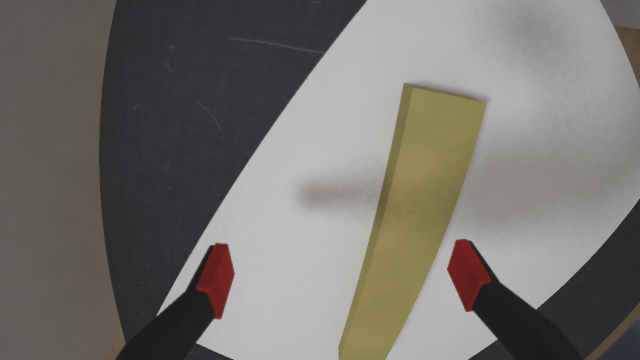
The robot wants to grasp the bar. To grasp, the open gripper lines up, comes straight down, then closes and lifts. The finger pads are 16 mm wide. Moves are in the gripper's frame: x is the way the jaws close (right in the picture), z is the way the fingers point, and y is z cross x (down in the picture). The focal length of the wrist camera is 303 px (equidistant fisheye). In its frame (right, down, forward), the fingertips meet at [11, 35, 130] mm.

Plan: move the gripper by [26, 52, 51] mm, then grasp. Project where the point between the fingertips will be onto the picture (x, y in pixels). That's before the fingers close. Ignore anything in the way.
[374, 265]

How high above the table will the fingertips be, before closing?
5 mm

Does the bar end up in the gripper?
Yes
